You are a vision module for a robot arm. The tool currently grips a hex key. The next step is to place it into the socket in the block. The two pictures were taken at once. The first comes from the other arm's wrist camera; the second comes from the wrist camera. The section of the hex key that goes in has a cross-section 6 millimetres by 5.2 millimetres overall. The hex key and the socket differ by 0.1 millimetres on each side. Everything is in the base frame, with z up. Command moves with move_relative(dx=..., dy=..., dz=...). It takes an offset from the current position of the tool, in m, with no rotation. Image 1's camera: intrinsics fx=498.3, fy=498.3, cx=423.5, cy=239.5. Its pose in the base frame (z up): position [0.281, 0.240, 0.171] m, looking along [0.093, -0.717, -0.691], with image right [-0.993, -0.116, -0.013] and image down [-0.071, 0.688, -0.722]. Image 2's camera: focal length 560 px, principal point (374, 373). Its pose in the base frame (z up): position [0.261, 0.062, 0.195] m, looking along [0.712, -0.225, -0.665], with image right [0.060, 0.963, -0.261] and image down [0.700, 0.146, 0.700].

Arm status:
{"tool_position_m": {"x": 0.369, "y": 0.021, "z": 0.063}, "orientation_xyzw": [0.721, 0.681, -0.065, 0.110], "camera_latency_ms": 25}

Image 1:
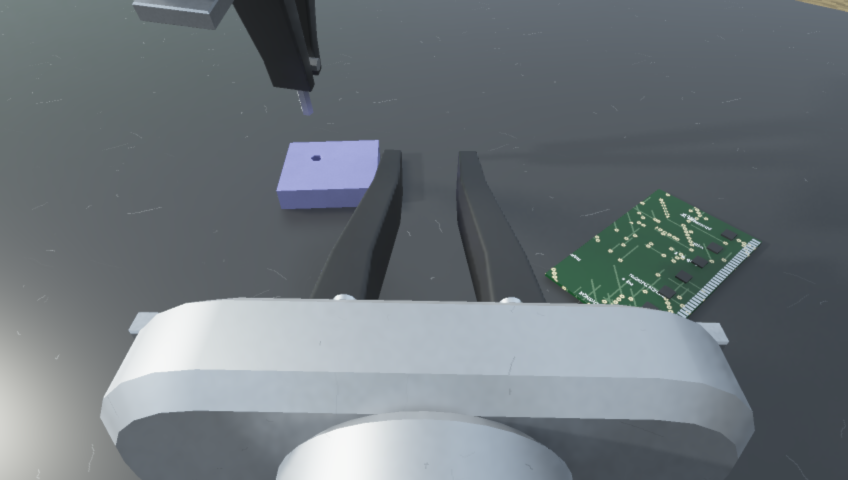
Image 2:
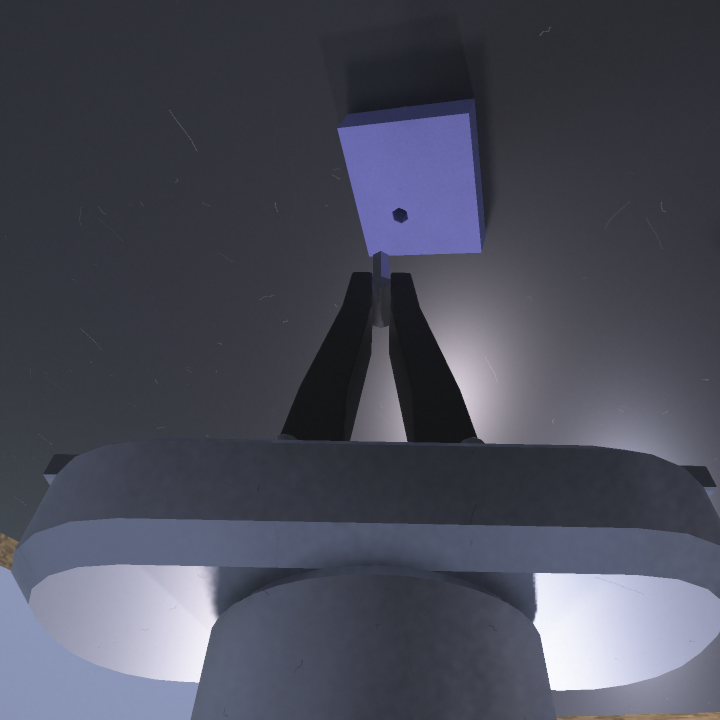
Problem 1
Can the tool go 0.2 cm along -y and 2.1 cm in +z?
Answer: move_relative(dx=0.000, dy=-0.002, dz=0.021)
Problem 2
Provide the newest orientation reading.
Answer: [0.721, 0.681, -0.065, 0.110]
